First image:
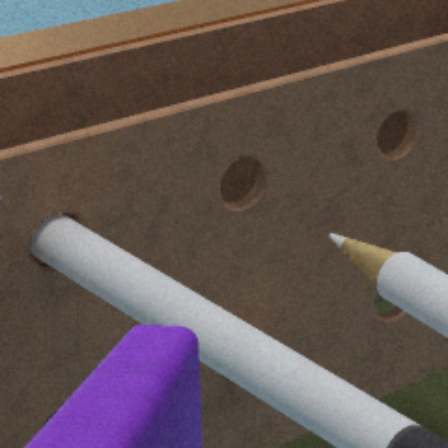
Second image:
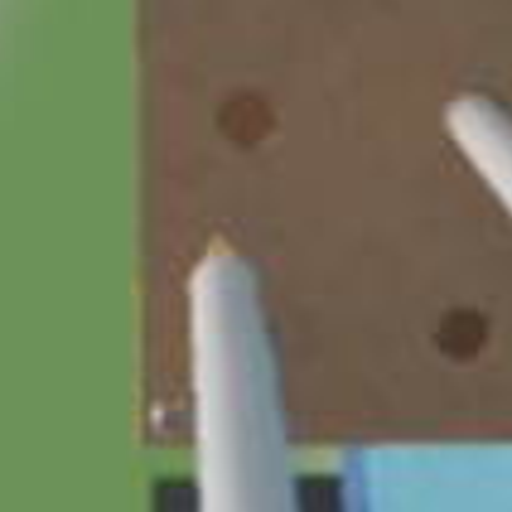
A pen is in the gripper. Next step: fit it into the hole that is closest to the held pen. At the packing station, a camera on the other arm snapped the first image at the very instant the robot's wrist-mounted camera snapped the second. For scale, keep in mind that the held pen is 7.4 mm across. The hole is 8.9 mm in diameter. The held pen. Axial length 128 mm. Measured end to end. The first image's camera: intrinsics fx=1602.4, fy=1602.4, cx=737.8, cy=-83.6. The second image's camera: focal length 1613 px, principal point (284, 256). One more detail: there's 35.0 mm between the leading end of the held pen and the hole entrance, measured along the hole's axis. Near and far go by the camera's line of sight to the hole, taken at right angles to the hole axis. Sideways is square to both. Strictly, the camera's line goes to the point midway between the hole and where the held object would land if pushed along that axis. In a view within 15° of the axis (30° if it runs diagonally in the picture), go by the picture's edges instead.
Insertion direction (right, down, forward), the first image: [-0.78, -0.20, 0.60]
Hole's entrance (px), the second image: (247, 120)
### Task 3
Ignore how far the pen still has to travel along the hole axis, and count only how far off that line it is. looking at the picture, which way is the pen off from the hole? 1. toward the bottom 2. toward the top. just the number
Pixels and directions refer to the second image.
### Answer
1
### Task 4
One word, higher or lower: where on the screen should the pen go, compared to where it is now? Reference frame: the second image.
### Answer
higher
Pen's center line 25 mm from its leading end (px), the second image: (225, 309)
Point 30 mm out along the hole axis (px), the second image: (255, 165)
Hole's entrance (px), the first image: (244, 182)
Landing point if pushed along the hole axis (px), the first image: (201, 169)
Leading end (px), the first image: (330, 235)
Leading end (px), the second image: (218, 238)
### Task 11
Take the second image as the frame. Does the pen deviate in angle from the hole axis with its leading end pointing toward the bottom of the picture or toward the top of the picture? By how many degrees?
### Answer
3° up
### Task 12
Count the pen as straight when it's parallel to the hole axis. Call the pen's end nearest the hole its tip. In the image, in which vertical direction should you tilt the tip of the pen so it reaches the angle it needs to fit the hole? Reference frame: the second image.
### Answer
Down
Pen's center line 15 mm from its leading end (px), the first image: (388, 270)
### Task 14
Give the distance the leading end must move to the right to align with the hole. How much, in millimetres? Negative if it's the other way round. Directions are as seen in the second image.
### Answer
5
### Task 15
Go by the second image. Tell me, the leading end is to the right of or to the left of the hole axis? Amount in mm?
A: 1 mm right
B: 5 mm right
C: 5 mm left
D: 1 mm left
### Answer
C
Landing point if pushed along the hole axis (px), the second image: (214, 175)
